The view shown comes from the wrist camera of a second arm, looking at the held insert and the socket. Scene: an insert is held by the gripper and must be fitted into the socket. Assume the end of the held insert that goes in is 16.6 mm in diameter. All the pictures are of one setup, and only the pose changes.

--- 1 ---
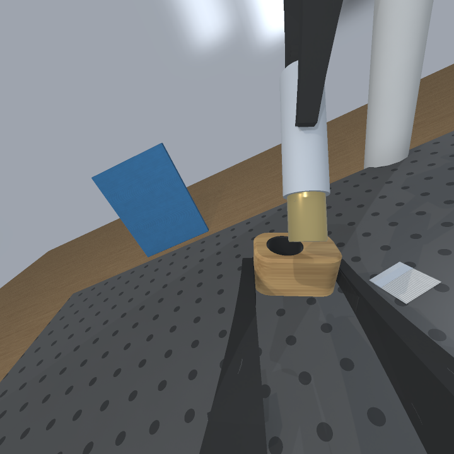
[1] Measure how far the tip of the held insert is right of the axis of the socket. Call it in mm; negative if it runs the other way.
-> 10.2
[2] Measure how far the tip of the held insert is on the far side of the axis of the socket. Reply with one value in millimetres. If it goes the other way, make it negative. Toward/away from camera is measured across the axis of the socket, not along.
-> -9.9
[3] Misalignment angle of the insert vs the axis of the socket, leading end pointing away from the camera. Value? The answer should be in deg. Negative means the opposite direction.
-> -32
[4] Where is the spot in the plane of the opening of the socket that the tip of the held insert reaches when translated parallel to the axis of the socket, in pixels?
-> (304, 259)

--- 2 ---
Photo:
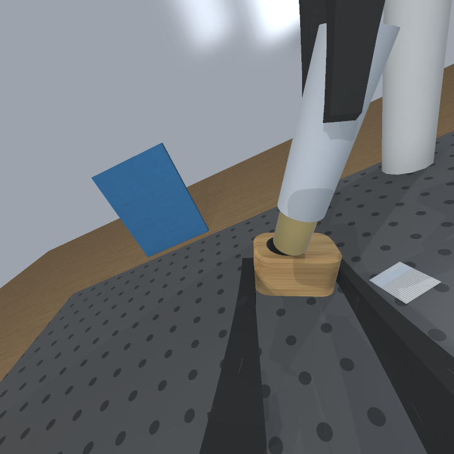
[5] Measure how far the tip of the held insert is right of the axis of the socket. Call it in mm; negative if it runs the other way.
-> 2.4
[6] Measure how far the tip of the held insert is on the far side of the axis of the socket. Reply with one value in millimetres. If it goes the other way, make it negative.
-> -5.2
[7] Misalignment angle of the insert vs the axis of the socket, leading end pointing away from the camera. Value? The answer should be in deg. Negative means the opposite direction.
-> 8
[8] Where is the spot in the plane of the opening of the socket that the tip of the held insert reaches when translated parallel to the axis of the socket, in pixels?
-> (288, 251)

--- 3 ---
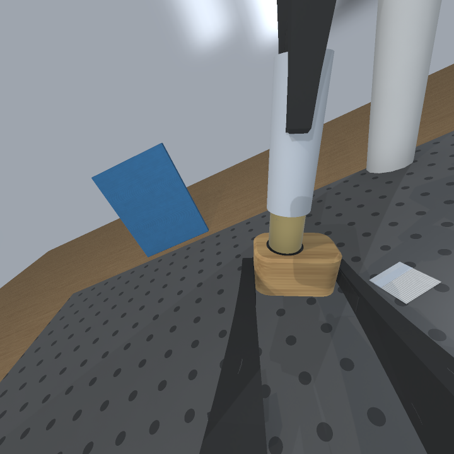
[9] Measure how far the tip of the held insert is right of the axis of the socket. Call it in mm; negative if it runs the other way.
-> 0.0
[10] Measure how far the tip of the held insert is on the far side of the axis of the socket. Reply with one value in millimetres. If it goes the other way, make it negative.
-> 0.0
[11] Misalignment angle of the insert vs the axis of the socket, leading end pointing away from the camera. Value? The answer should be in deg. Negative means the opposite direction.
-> 0
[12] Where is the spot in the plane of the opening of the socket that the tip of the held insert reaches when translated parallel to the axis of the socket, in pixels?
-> (284, 245)

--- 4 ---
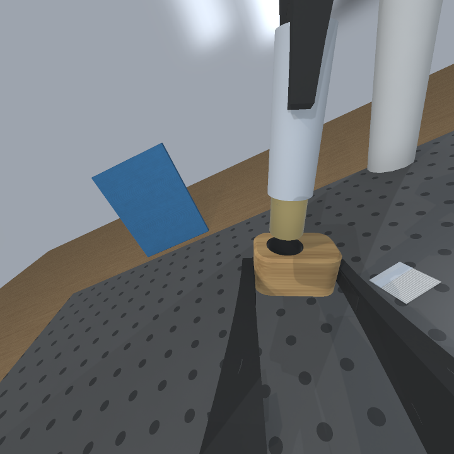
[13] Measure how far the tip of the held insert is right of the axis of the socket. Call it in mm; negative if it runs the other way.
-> 0.0
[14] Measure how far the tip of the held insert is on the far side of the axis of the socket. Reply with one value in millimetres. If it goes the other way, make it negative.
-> 0.4
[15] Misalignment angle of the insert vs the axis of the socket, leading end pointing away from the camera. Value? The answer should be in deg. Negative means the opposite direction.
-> 0
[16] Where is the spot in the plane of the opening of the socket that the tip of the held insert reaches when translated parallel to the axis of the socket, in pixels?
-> (284, 244)

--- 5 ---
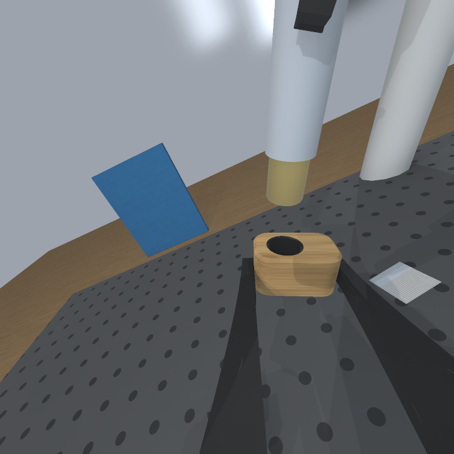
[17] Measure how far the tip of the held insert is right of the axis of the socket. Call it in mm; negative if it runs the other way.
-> -2.3
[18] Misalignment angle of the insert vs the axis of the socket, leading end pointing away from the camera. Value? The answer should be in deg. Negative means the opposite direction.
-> 9
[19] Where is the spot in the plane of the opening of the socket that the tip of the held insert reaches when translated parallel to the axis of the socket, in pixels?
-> (280, 245)

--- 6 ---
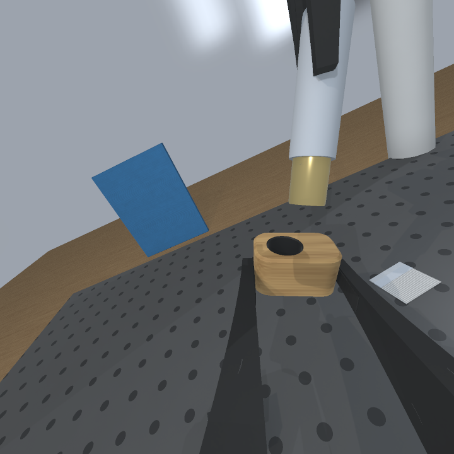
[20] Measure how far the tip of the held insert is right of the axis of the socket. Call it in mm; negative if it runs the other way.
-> 7.9
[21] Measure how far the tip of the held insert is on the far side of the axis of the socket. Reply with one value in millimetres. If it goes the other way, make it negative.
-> 3.0
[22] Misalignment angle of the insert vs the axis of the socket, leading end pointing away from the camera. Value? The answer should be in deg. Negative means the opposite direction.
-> -20
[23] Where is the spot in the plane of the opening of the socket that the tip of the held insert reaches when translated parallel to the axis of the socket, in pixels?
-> (300, 244)

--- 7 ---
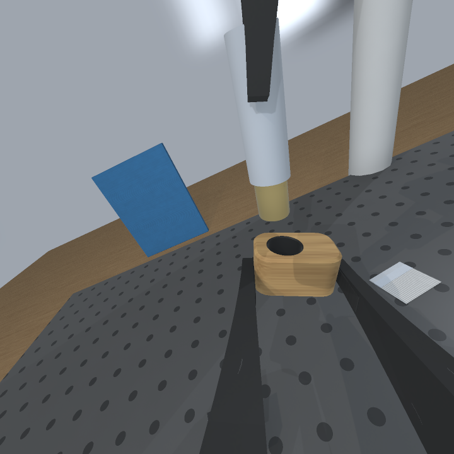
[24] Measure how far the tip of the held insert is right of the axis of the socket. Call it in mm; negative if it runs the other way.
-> -6.7
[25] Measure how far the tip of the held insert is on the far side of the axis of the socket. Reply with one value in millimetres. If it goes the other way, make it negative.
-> 12.5
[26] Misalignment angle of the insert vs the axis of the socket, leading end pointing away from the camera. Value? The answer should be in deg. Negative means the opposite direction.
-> 6
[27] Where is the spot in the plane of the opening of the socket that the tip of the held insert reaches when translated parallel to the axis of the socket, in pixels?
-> (273, 232)

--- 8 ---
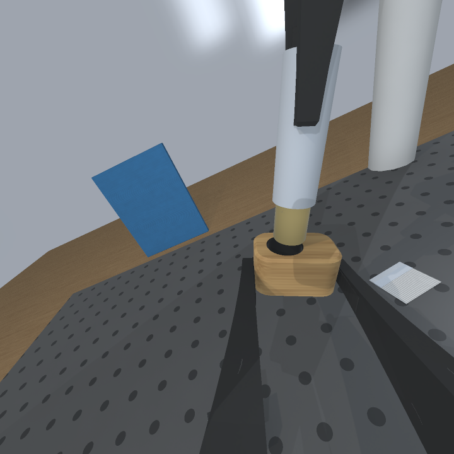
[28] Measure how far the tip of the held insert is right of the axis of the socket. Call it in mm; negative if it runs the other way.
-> 1.8
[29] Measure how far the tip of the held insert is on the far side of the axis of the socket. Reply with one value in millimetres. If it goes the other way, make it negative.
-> 4.8
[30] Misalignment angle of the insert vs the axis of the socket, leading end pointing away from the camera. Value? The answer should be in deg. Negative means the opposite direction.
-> 0
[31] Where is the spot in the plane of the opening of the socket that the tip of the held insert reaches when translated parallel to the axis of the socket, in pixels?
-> (288, 240)
